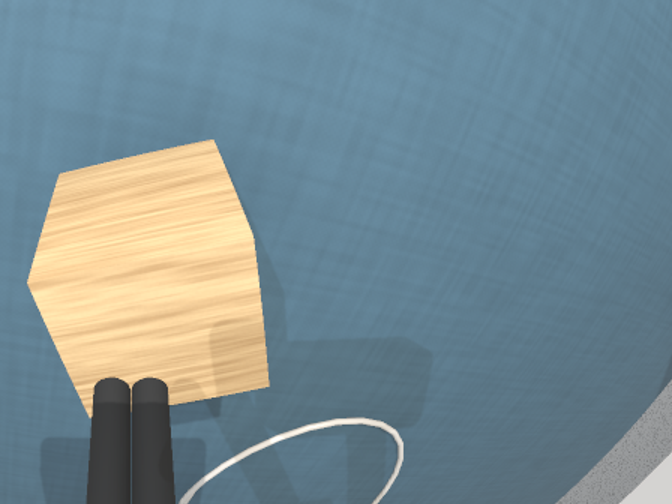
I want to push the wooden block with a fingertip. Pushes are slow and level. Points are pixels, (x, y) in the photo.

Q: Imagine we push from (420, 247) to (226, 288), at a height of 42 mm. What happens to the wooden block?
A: It slides along with almost no turn.
